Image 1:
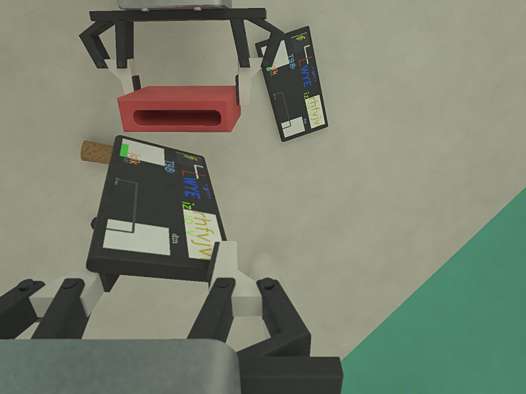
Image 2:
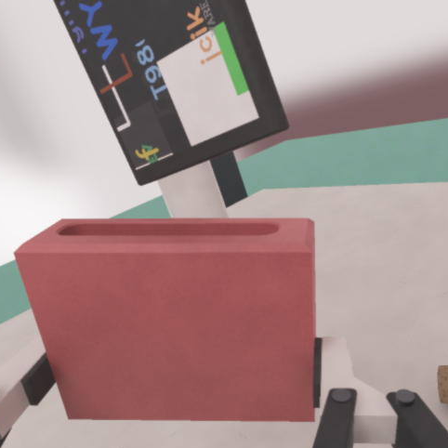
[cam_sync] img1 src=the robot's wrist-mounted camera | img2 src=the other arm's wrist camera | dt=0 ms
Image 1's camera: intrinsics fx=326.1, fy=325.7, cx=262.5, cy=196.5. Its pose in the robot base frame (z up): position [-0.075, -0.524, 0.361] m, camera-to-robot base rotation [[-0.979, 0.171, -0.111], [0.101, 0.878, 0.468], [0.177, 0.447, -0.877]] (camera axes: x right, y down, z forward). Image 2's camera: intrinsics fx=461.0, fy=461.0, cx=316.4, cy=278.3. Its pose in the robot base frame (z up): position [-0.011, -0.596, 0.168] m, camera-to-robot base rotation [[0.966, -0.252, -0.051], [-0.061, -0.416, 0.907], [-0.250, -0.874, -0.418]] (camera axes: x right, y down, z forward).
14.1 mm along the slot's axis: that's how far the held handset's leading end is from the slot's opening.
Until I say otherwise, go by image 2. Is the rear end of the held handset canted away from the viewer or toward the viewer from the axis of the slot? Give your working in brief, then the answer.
If it were straight, the held handset would be seen about 78° from end-on
It's seen about 91° from end-on
Its rear end leans 91 - 78 = 13° away from the viewer, so its leading end points toward the viewer
So: Away
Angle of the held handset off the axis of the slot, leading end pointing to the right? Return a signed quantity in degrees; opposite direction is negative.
16
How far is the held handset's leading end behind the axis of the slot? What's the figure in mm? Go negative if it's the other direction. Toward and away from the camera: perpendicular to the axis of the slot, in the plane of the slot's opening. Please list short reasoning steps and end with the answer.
Image 2: leading end at (208, 160), slot at (169, 227)
Image 1: leading end at (162, 151), slot at (176, 118)
Let g be the gap along the axis, d the offset away from image 2's camera, and s the offset to the right in image 2
s ≈ 12.9 mm
In image 2 it looks 18.0 mm out along the axis: 0.95 g + 0.32 d - 0.02 s = 18.0
In image 1 it looks 10.5 mm across the axis (down is positive): 0.95 d - 0.3 s = 10.5
Solving: g = 14.1 mm, d = 15.1 mm
So: 15.1
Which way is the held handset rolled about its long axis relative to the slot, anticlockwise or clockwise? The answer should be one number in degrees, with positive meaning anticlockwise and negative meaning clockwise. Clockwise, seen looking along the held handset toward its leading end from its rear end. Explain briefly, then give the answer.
Across its leading end, its midline runs from (145, 184) to (285, 130)
Matched to the slot, that would run from (123, 191) to (297, 126)
So it's rolled about 24° clockwise
So: -24
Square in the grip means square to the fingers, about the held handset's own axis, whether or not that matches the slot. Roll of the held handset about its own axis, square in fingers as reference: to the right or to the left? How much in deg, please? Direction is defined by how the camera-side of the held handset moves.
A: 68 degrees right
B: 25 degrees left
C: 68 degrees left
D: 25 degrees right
B
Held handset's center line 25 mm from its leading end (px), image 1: (162, 169)
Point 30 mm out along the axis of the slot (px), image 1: (161, 130)
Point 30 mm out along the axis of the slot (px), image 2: (150, 110)
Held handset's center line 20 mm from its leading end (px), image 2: (179, 90)
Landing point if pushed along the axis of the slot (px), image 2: (213, 207)
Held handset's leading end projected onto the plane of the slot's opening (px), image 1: (168, 144)
